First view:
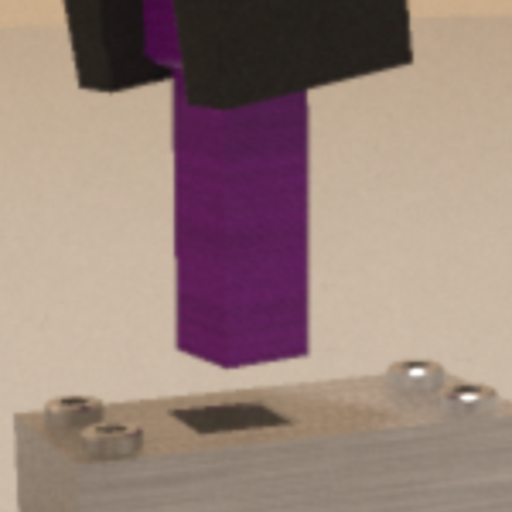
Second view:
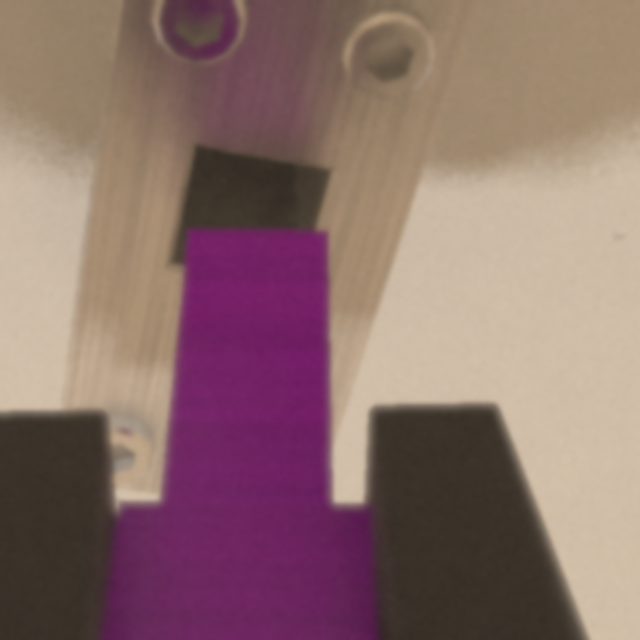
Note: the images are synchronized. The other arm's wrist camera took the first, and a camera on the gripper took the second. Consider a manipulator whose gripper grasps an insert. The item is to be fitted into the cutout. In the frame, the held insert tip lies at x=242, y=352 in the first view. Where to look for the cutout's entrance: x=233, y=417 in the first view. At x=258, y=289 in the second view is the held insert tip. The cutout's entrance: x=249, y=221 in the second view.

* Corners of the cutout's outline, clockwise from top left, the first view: x=170, y=411, x=262, y=401, x=297, y=422, x=203, y=433
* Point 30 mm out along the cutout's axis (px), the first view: x=226, y=149
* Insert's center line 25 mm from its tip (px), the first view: x=240, y=130
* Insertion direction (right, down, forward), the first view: [0.02, 0.98, 0.22]
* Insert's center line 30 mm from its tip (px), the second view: x=247, y=556
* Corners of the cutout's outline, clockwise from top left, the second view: x=195, y=148, x=332, y=173, x=300, y=289, x=171, y=267
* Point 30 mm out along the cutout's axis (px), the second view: x=254, y=466
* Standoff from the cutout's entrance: 7.0 mm
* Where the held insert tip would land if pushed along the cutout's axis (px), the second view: x=257, y=239
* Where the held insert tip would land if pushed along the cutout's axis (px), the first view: x=243, y=413
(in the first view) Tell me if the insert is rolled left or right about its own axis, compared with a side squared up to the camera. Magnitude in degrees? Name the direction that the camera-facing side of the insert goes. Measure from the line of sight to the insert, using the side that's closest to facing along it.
Right, 32.4°
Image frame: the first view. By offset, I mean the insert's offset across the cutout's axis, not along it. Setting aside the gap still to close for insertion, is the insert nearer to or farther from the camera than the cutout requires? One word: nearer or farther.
farther
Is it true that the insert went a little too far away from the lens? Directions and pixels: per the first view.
Yes
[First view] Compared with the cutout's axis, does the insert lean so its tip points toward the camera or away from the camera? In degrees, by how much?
Away, 2.0°
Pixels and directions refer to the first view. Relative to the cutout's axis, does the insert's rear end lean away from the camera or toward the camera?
Toward
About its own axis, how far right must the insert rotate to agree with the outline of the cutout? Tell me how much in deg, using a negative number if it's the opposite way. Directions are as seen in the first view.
-12.3
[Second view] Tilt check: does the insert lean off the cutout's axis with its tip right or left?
Right
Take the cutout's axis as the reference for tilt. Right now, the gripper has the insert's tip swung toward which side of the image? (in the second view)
Right
